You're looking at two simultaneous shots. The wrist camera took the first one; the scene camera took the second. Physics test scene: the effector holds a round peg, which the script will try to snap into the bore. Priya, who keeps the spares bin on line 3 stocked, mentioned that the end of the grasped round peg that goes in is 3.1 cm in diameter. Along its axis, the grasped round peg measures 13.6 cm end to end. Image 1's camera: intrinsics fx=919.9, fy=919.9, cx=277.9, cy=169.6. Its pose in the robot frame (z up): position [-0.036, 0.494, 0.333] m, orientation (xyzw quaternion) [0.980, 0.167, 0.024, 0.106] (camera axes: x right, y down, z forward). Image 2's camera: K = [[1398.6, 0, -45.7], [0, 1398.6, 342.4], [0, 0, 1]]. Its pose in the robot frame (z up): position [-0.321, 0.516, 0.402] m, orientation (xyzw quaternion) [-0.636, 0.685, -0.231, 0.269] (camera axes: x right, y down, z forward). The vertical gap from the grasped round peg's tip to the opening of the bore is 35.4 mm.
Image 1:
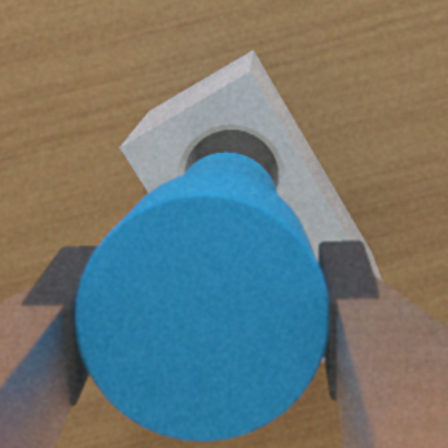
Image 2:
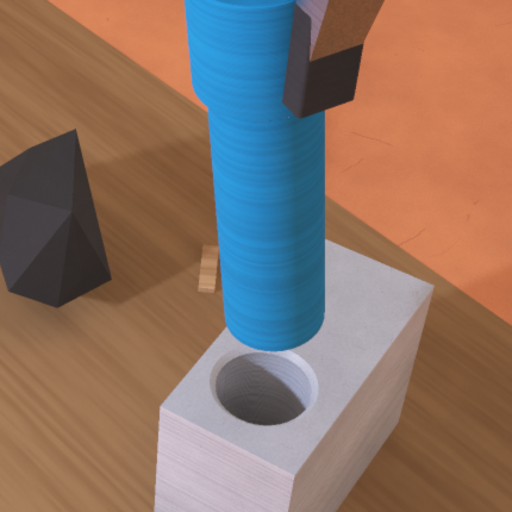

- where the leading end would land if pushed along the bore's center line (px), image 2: (264, 384)
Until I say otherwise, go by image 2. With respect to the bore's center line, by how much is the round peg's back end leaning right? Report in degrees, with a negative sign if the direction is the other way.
-7
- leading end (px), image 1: (226, 204)
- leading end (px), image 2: (274, 313)
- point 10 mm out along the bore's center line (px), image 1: (230, 184)
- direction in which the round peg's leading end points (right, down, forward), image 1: [-0.03, -0.09, 1.00]
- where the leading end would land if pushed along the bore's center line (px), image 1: (230, 177)
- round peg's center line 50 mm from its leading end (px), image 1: (221, 230)
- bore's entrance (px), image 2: (263, 384)
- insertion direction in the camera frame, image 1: [-0.01, -0.22, 0.98]
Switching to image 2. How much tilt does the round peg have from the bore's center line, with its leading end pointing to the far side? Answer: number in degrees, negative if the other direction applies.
4
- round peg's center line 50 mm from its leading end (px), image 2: (269, 203)
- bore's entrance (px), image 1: (231, 177)
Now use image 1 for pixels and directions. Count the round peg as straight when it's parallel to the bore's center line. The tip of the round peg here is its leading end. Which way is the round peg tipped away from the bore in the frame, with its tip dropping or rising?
dropping
